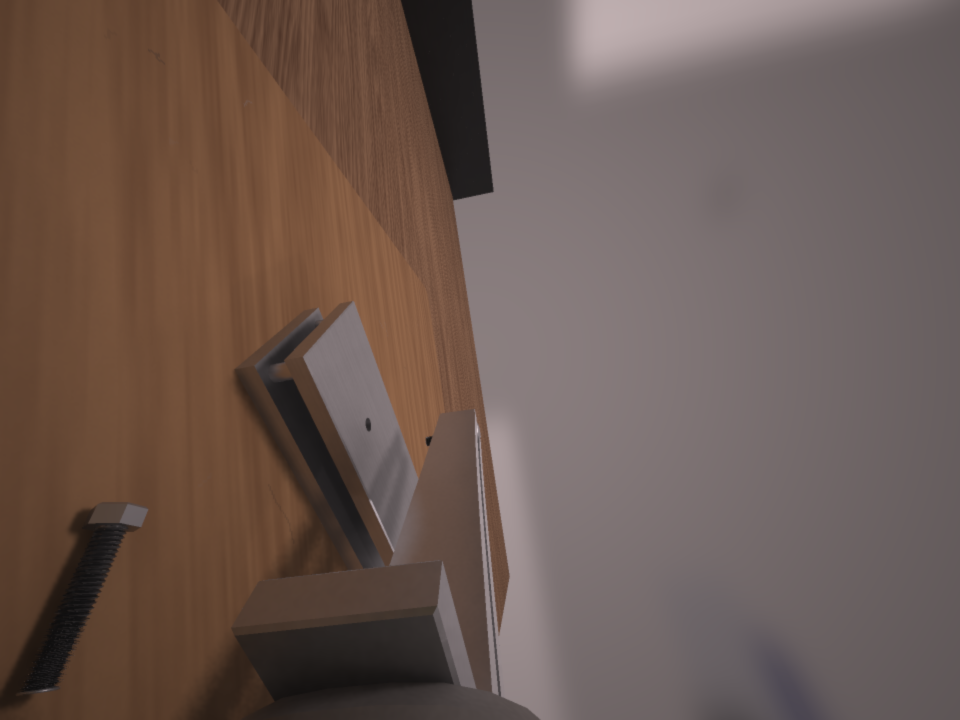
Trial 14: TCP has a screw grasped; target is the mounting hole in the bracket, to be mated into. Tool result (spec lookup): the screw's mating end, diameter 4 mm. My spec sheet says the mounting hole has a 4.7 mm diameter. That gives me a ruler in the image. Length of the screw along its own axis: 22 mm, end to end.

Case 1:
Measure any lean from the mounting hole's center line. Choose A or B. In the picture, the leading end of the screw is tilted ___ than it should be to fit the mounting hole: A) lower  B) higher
A

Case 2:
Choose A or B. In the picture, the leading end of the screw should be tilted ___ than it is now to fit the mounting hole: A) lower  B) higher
B

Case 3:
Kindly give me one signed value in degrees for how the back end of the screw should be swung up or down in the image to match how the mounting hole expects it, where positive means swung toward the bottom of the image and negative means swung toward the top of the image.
+2°

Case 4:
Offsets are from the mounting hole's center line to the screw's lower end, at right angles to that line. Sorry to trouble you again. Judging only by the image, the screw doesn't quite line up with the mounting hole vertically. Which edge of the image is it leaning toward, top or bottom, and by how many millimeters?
Bottom, 9.5 mm

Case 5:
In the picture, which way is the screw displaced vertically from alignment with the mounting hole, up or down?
Down

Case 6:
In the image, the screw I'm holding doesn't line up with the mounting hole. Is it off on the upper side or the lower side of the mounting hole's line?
lower

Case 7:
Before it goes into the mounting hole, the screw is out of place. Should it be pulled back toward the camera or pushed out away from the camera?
Pulled back

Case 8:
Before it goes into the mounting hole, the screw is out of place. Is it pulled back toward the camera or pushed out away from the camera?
Pushed out
